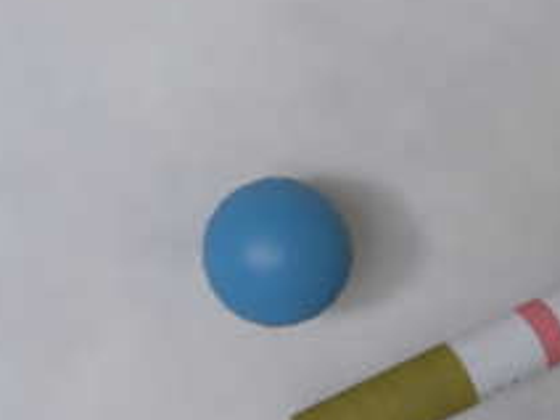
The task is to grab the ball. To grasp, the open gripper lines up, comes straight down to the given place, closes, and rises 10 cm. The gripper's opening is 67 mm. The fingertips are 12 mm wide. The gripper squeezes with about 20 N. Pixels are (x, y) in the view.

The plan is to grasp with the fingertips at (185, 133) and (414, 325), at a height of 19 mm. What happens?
It's held firmly, and lifts cleanly.
